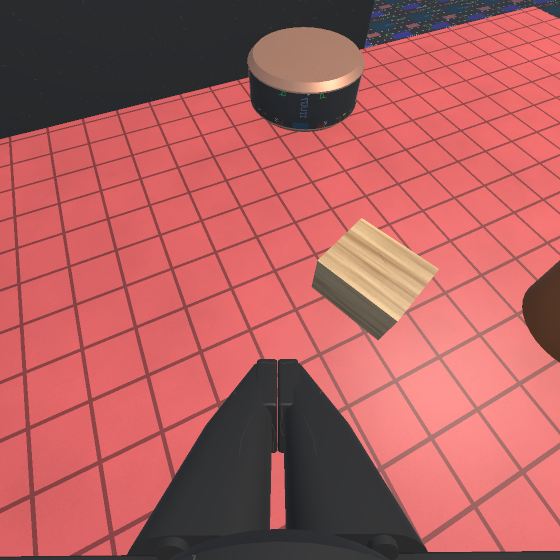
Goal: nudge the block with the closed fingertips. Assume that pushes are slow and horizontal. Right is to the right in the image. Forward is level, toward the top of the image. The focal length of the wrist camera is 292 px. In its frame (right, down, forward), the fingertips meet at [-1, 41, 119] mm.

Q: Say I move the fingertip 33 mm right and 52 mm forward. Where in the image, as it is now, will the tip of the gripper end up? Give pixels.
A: [345, 269]

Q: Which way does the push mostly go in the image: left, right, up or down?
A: up

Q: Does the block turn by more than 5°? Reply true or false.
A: true
